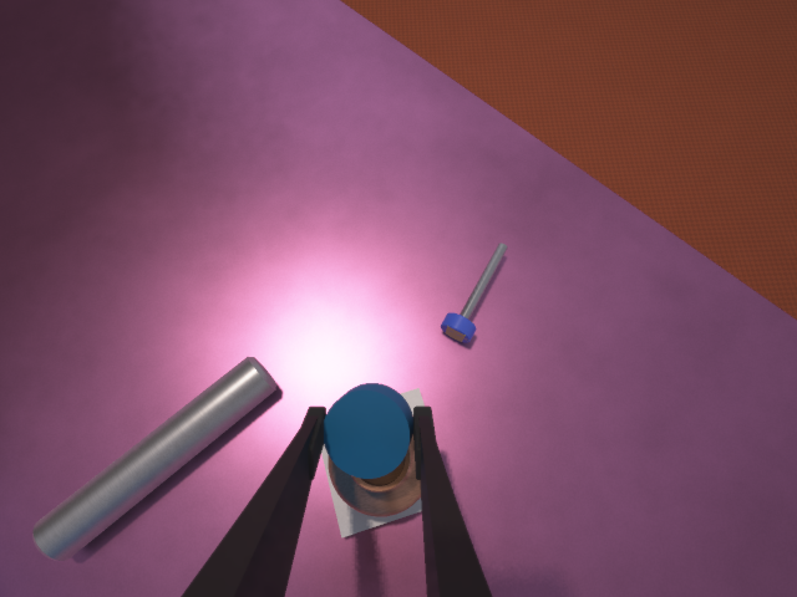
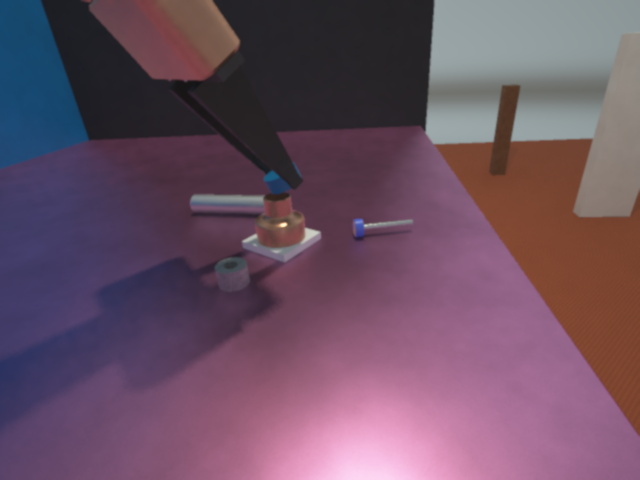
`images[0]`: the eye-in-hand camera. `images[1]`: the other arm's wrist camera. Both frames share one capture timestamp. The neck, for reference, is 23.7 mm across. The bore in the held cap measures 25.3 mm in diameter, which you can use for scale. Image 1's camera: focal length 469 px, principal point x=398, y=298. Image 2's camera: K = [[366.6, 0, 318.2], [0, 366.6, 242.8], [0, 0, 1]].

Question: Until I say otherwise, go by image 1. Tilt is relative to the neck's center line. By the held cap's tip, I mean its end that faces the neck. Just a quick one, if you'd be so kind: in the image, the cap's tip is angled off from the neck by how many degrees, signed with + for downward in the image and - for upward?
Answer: -20°
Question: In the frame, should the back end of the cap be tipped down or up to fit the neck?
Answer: up
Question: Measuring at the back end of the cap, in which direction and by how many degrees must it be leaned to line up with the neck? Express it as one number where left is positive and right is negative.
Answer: -8°
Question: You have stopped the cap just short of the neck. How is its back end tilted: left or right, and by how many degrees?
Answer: Left, 8°
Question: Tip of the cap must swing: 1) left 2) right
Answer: 1
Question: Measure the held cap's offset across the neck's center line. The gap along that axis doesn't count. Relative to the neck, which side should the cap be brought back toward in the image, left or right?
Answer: Right
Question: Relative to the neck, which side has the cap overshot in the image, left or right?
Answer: Left
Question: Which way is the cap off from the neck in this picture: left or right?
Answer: left
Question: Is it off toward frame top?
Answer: Yes
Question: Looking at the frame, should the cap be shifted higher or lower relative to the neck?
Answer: Lower
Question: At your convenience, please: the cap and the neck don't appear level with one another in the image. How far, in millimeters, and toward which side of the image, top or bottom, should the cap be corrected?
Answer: Toward the bottom, 11.6 mm
